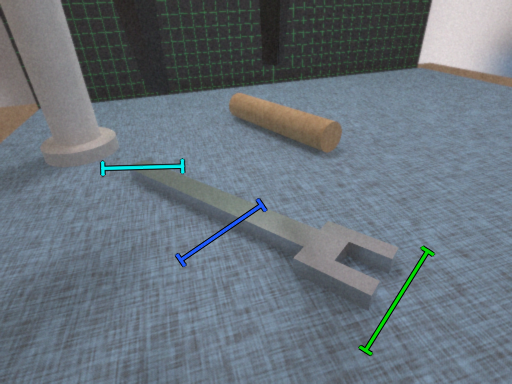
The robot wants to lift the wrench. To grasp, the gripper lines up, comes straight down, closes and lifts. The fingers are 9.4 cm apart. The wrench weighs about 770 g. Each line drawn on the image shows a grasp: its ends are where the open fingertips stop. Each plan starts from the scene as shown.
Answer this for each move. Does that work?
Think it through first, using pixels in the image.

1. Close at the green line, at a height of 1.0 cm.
Open fingertips: [365, 350] and [427, 251]
Way in: clear.
Between the pads: nothing. They close 0.4 cm to the side of it.
Answer: No.

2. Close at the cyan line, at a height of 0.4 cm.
Open fingertips: [102, 168] and [182, 166]
Way in: clear.
The fingers overlap it by 1.0 cm from their tips.
They only catch its edge, so the first finger pushes it aside.
Answer: No.
